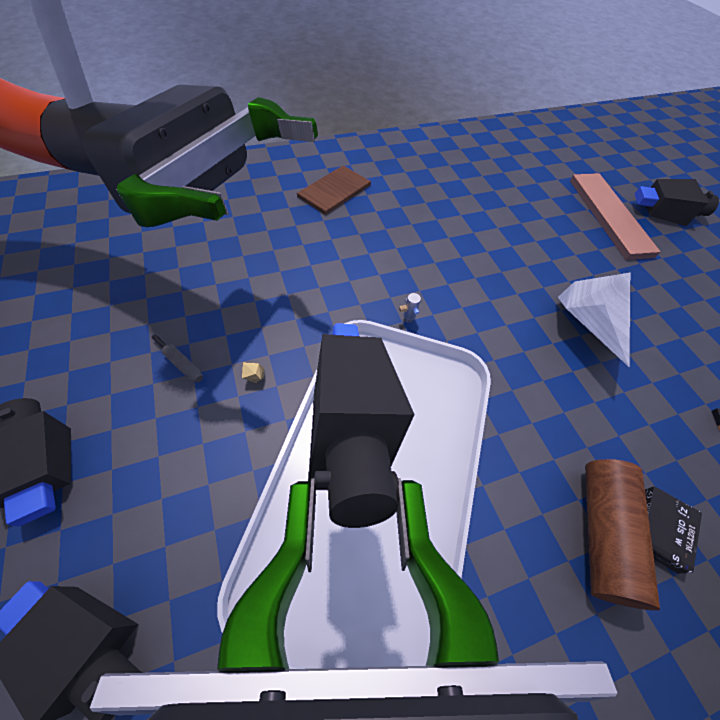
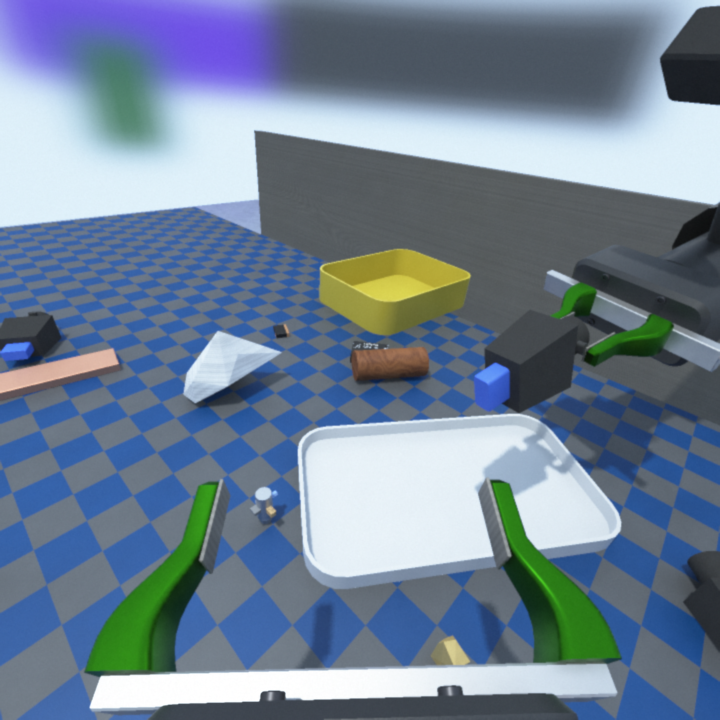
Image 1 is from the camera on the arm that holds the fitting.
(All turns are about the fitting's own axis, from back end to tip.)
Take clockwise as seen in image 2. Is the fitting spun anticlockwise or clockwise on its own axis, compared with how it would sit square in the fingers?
Anticlockwise

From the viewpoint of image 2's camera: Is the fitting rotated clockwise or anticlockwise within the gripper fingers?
Anticlockwise

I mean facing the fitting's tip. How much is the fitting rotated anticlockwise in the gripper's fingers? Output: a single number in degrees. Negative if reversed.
8.6

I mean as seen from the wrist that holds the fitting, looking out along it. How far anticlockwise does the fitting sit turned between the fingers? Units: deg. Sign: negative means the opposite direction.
-8.6
